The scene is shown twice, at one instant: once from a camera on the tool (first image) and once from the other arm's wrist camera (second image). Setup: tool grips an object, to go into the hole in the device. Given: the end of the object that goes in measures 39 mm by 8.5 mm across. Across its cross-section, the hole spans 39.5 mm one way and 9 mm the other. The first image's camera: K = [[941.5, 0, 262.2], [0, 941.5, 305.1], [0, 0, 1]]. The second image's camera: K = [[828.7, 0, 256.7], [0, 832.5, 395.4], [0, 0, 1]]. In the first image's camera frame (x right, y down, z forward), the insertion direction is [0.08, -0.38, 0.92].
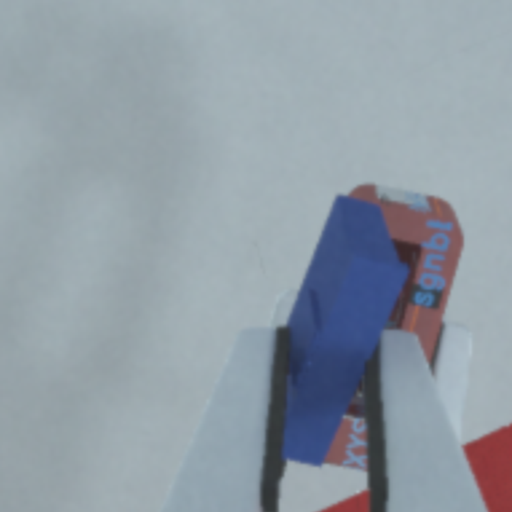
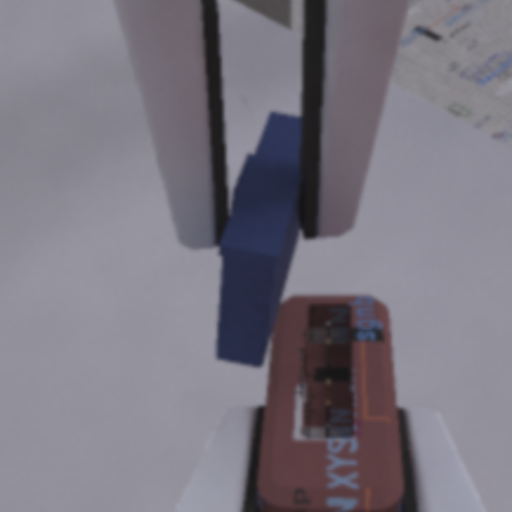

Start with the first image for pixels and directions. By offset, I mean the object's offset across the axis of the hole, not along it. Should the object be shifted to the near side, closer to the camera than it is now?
No
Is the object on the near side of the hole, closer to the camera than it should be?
Yes
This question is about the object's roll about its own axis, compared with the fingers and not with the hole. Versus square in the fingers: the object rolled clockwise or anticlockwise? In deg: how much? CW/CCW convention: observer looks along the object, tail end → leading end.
clockwise, 18.6°
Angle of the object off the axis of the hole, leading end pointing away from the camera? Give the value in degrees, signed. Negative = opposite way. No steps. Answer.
-8.9
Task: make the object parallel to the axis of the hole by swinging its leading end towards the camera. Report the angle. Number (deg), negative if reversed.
-8.9
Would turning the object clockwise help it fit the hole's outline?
No.
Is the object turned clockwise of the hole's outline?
Yes.
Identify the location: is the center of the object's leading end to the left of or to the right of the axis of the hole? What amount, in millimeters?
left, 10.3 mm
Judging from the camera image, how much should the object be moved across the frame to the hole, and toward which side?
10.3 mm toward the right
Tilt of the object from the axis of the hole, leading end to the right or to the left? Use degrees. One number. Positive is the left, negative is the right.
6.0
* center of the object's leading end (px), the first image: [322, 291]
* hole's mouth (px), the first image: [376, 332]
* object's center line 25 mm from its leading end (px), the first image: [336, 367]
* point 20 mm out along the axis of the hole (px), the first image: [380, 377]
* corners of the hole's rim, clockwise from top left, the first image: [377, 235], [423, 244], [376, 422], [333, 413]
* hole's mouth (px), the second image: [328, 364]
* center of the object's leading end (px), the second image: [260, 292]
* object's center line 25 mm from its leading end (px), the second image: [273, 179]
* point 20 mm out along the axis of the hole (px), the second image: [329, 272]
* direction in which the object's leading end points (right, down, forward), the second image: [-0.08, 0.66, 0.75]
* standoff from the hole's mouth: 9.2 mm
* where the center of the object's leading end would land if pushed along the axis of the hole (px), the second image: [262, 332]
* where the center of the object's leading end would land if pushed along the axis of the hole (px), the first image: [323, 273]
